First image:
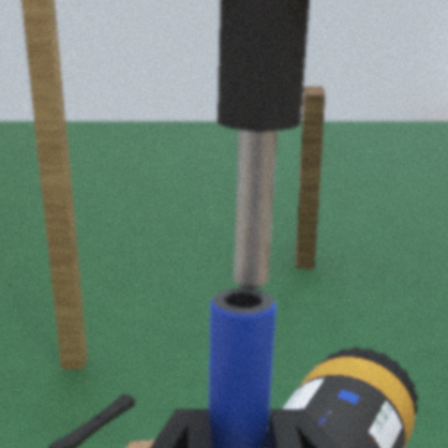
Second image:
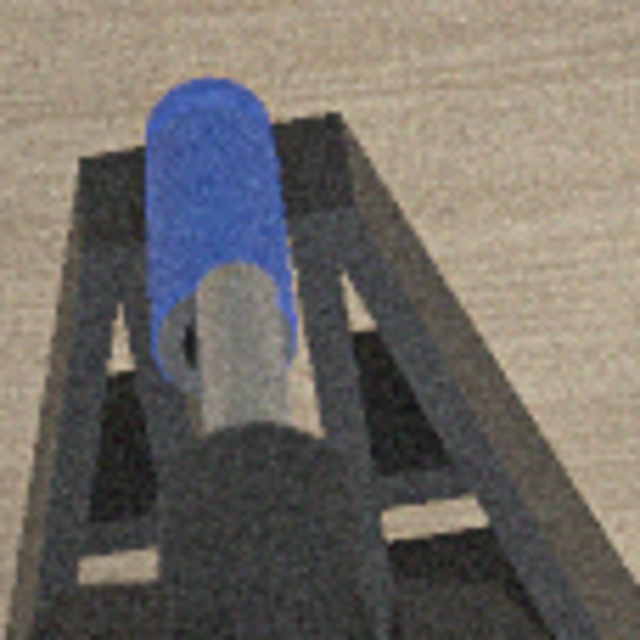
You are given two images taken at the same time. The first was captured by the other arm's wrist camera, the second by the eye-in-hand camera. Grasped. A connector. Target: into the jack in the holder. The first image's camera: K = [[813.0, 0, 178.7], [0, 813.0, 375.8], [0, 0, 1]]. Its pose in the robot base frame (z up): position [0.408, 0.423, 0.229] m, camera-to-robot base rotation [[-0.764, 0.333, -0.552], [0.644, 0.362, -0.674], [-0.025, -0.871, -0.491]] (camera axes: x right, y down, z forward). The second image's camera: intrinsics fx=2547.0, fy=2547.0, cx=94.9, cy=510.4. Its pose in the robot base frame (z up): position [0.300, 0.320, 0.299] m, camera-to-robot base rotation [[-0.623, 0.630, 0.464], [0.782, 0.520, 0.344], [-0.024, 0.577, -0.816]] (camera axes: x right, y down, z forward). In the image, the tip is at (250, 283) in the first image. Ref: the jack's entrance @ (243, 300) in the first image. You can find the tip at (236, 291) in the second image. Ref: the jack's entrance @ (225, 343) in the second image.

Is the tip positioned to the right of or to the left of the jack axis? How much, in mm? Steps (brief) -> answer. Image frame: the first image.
Tip at (250, 283), jack at (243, 300)
Gap along the axis ≈ 0.6 mm
Pushed straight in, it lands at (250, 289)
Its miss has a component of 6.6 px to the right
Scale that way ≈ 8.94 px/mm
Offset = 6.6 / 8.94 = 0.7 mm
=> 0.7 mm right
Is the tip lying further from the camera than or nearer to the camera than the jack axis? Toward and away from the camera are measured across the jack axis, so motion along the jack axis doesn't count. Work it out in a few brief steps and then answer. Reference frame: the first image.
The first image: tip at (250, 283), jack at (243, 300)
The second image: tip at (236, 291), jack at (225, 343)
Let g be the gap along the axis, d the offset away from the first image's camera, and s the offset to the right in the first image
s ≈ 0.7 mm
In the first image it looks 1.9 mm out along the axis: 0.91 g + 0.41 d = 1.9
In the second image it looks -2.5 mm out along the axis: 0.52 g - 0.85 d - 0.01 s = -2.5
Solving: g = 0.6 mm, d = 3.3 mm
=> Further
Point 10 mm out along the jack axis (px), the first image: (247, 213)
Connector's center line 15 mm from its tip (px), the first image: (257, 151)
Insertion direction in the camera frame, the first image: [0.00, 0.87, 0.50]
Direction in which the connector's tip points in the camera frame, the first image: [0.00, 0.87, 0.50]
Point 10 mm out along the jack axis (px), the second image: (234, 456)
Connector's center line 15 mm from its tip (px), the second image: (252, 465)
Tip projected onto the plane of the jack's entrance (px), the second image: (235, 285)
